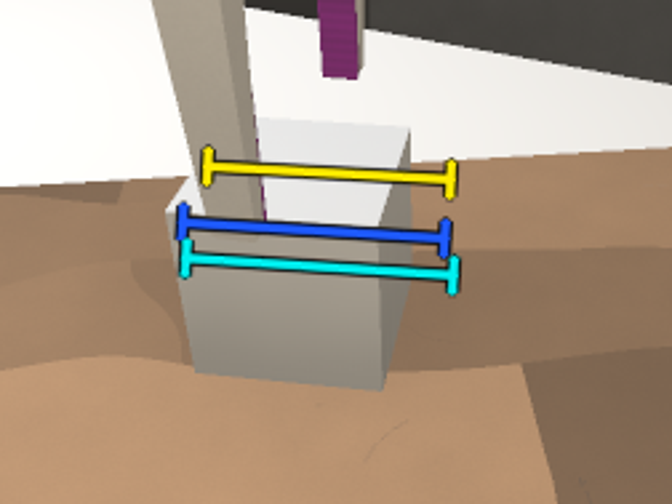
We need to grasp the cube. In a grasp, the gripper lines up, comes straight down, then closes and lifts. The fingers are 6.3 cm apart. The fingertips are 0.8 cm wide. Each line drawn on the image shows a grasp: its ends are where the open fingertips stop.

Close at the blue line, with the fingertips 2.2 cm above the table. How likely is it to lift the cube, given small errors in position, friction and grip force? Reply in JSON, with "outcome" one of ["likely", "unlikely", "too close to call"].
{"outcome": "likely"}
